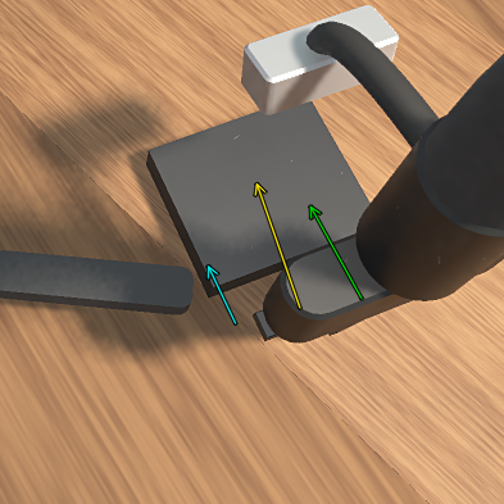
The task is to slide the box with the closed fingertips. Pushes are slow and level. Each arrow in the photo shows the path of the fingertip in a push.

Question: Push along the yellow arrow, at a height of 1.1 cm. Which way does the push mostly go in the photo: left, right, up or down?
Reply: up

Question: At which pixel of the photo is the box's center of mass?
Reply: (259, 192)

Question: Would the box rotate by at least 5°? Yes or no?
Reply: No
